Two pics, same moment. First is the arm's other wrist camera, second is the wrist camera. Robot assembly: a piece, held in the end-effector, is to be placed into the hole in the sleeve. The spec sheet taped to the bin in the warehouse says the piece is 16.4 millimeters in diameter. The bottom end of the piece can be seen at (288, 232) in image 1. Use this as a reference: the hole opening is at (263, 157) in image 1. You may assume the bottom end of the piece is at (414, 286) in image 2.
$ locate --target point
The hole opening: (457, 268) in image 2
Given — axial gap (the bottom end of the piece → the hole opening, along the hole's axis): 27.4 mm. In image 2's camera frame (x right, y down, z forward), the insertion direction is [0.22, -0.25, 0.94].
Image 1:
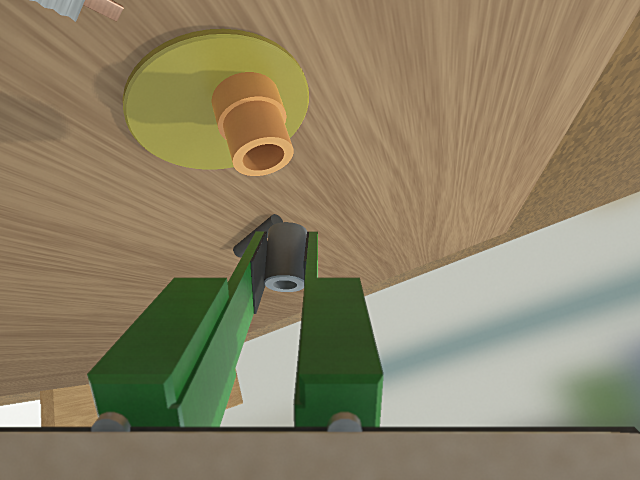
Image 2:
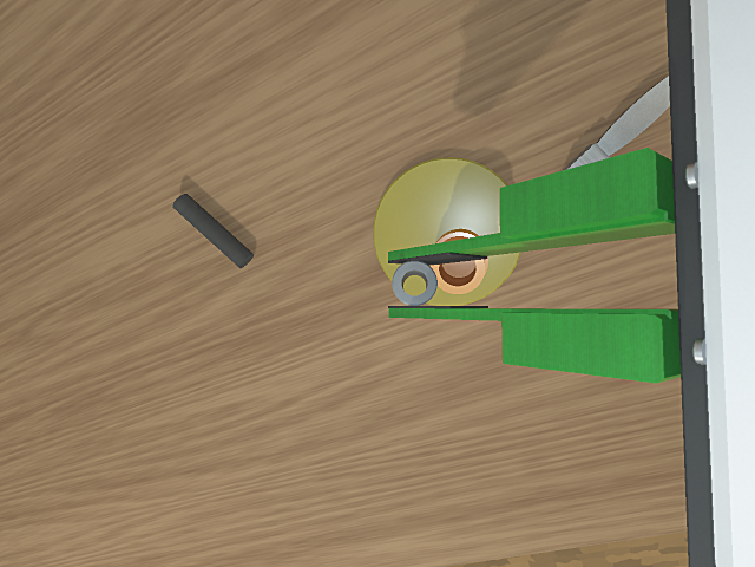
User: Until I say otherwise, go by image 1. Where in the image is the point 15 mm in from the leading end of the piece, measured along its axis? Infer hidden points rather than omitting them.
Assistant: (286, 265)
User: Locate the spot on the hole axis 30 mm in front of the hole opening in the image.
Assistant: (283, 223)
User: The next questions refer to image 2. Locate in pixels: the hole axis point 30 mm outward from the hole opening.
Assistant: (454, 285)
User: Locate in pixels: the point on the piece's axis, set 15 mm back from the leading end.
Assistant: (414, 284)
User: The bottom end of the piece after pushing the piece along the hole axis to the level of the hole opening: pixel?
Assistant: (422, 271)
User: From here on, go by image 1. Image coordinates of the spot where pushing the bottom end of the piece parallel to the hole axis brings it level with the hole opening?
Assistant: (271, 178)
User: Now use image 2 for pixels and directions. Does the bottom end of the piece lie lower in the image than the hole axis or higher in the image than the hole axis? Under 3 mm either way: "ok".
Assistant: ok
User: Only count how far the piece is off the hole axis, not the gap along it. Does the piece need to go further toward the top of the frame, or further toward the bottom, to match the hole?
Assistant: Further toward the top
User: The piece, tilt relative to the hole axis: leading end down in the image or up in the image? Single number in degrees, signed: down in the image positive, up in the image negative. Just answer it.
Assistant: 18
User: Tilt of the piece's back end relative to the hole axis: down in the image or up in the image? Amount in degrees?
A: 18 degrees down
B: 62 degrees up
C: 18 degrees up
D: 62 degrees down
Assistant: C
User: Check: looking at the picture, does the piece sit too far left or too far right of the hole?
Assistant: Too far left
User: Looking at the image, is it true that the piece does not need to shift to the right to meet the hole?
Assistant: No
